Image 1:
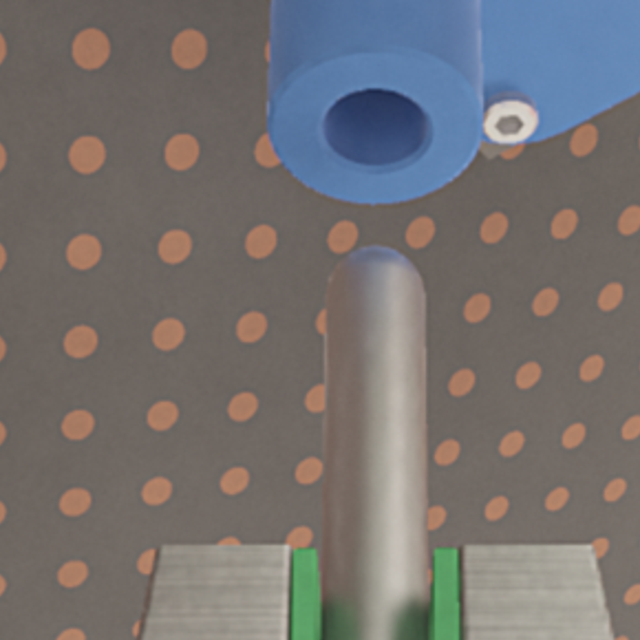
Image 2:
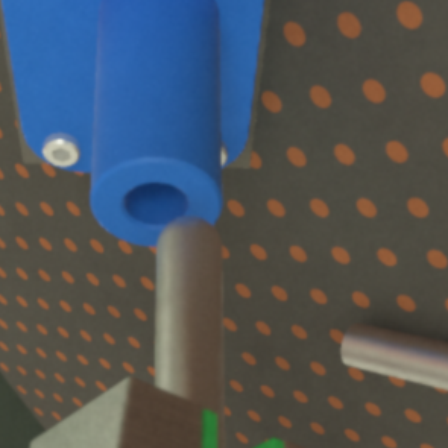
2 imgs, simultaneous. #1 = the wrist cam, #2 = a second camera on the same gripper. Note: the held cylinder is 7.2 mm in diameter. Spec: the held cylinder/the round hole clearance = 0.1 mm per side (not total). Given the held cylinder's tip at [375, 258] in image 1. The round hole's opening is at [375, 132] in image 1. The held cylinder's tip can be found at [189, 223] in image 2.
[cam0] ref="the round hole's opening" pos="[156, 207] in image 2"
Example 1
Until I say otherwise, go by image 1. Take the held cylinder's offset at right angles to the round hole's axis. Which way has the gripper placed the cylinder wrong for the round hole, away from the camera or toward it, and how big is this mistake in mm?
Away from the camera, 6.0 mm.
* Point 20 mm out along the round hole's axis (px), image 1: [375, 369]
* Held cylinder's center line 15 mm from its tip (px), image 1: [375, 434]
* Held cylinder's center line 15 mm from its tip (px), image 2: [189, 340]
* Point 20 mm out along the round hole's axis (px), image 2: [154, 355]
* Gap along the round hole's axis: 6.1 mm
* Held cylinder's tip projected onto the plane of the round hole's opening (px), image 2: [189, 179]
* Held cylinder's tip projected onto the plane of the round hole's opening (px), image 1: [375, 191]
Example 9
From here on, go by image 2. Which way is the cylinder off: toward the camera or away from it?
Toward the camera, 4.7 mm.
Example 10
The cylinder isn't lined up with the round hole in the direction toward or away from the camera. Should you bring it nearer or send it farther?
Farther
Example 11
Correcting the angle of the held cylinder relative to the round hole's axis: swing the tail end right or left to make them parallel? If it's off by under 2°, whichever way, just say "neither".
neither
